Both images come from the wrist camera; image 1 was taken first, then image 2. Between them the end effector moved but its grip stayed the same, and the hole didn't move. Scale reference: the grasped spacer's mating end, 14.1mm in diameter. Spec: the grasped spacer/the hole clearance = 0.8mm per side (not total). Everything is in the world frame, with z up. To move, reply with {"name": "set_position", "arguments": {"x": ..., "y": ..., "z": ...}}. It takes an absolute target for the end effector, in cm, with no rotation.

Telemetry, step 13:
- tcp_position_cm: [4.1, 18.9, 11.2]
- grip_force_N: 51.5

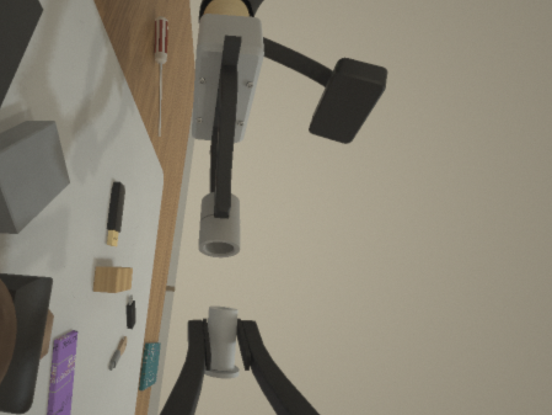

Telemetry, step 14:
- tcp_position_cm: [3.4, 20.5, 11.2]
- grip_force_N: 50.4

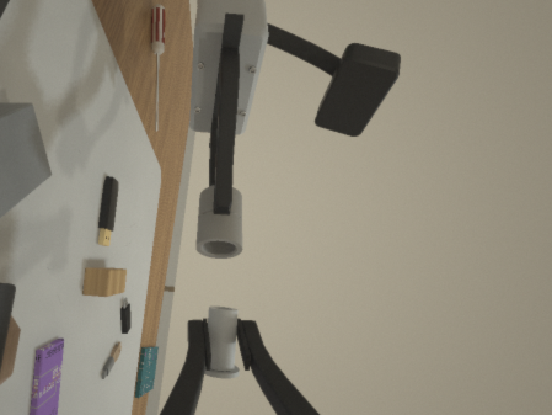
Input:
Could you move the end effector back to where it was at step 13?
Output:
{"name": "set_position", "arguments": {"x": 4.1, "y": 18.9, "z": 11.2}}
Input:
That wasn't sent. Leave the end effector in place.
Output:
{"name": "set_position", "arguments": {"x": 3.4, "y": 20.5, "z": 11.2}}
